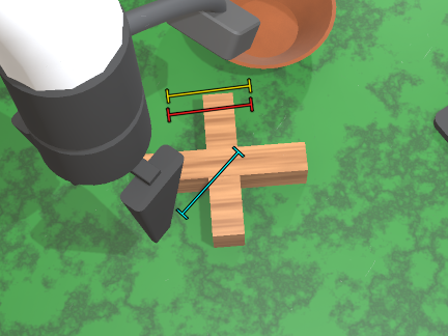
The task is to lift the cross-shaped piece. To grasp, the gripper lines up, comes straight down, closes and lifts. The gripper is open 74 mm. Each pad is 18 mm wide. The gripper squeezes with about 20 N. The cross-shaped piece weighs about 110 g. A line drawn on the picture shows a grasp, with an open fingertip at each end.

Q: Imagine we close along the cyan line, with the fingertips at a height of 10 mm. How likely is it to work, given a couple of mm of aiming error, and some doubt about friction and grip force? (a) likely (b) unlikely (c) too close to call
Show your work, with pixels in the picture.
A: Open fingertips: (182, 214) and (238, 151)
Way in: a finger hits the cross-shaped piece at (236, 135).
Answer: b
